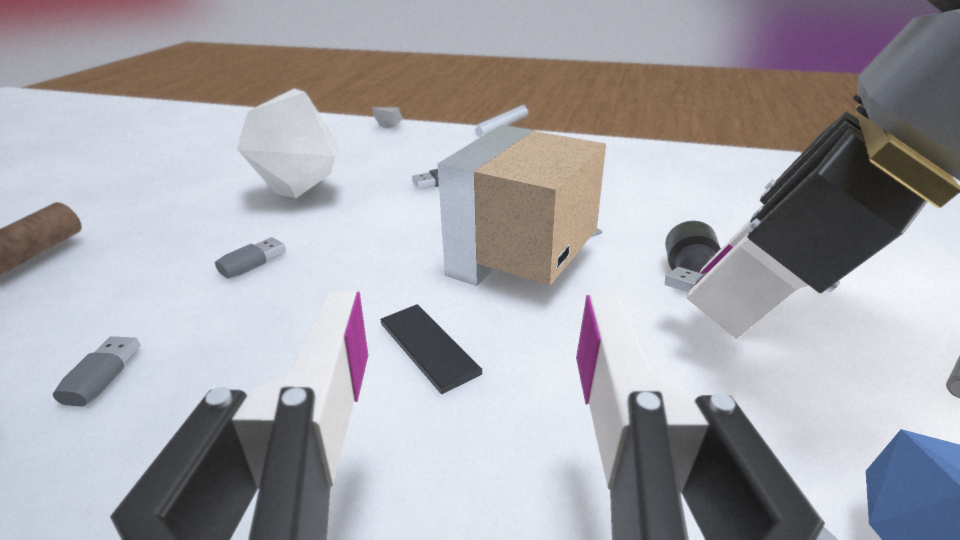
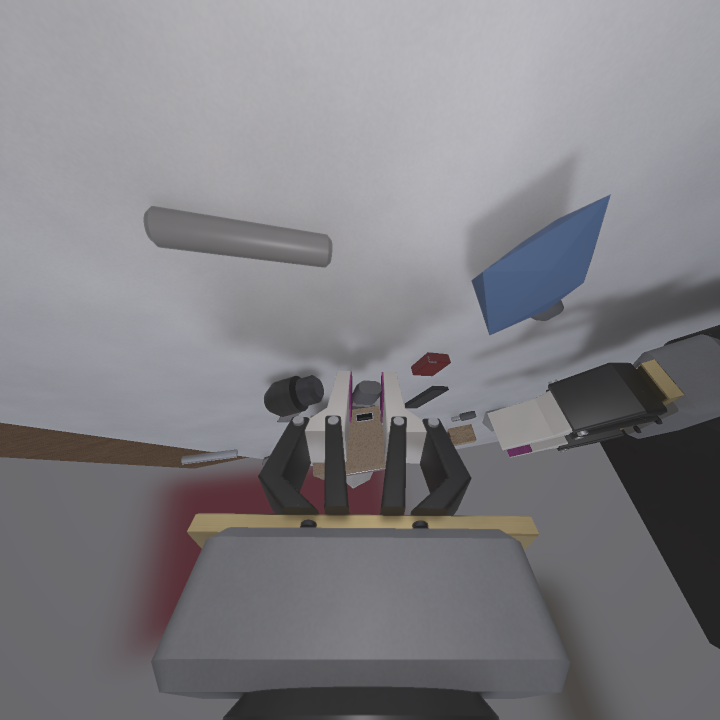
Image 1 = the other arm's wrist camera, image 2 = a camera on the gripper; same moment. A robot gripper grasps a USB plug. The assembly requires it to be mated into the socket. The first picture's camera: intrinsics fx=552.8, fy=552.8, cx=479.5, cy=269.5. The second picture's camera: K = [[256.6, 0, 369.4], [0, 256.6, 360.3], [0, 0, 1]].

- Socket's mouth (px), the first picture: [563, 256]
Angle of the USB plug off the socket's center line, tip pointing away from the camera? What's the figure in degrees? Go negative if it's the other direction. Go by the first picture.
10.8
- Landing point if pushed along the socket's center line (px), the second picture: [361, 421]
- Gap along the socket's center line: 45.7 mm
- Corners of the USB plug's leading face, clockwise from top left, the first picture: [665, 274], [678, 266], [676, 276], [663, 285]
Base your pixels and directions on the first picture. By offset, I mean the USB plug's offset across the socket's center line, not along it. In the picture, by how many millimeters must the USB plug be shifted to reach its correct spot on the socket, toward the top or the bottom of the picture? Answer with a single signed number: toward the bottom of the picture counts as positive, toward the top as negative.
+4.1 mm
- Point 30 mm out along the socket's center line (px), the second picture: [364, 405]
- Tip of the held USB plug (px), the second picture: [360, 403]
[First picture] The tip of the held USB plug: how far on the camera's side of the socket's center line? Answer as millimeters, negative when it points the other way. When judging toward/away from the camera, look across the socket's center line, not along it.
-1.1
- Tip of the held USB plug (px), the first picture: [670, 275]
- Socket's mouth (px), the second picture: [364, 417]
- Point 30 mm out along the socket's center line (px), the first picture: [629, 274]
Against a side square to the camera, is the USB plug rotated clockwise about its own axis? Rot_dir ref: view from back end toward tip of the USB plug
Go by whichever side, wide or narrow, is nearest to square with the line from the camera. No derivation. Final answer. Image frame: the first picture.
No
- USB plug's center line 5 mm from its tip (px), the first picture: [682, 279]
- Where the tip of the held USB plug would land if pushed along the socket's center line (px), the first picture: [566, 247]
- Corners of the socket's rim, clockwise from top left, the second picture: [356, 415], [371, 412], [372, 419], [357, 421]
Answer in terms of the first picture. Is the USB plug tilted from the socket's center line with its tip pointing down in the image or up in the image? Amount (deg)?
Up, 2.3 degrees
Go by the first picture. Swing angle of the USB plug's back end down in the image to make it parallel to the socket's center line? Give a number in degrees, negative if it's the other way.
-2.3
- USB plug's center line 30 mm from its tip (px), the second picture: [369, 388]
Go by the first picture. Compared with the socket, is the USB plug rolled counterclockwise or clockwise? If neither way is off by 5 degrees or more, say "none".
Clockwise
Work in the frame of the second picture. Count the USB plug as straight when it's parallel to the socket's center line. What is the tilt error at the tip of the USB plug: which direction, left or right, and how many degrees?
Left, 10.7°
